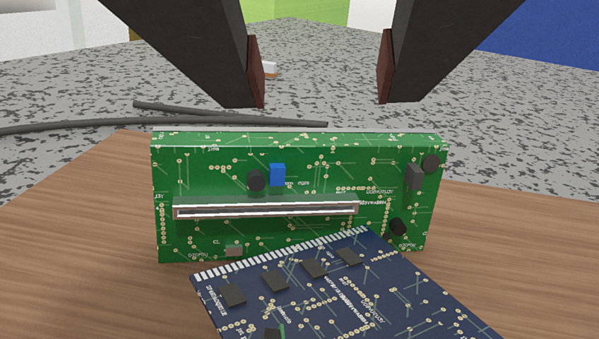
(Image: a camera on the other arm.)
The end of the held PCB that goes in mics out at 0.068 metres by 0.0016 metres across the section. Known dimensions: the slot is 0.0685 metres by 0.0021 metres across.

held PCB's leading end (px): (286,248)
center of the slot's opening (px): (269,210)
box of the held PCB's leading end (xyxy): [193, 224, 361, 277]
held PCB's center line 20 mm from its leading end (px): (317,284)
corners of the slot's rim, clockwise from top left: (180,210), (352,206), (351,210), (180,215)
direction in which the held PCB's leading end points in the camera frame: [-0.51, -0.41, 0.75]
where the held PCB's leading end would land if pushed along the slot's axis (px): (276,210)
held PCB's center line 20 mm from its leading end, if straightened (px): (296,288)
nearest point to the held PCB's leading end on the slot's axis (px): (278,248)
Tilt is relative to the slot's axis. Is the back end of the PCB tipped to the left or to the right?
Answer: right
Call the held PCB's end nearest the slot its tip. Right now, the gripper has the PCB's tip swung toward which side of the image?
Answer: Left
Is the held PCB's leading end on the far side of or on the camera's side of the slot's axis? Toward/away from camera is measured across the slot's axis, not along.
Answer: far side
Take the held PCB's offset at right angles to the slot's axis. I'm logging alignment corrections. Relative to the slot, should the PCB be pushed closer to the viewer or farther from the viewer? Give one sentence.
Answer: It should be pushed closer to the viewer.
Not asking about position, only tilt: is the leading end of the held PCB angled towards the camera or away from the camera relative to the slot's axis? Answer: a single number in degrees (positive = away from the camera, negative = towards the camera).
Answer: -5
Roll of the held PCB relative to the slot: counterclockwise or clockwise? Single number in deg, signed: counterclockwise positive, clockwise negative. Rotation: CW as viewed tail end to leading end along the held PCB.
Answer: 0
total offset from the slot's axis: 2.6 mm
